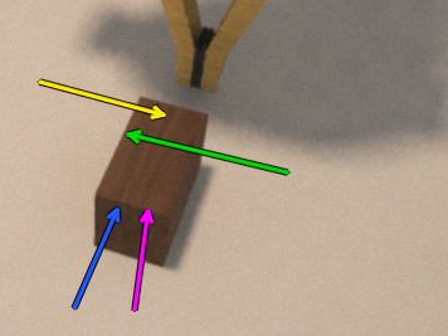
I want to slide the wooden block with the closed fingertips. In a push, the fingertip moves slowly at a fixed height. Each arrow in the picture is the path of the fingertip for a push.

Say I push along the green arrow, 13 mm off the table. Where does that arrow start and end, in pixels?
From (287, 172) to (128, 134)

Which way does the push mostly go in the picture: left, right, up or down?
left

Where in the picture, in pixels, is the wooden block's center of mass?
(151, 180)

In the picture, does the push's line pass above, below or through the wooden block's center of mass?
Above it

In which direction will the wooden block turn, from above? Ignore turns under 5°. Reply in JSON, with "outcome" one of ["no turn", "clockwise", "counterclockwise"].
{"outcome": "counterclockwise"}
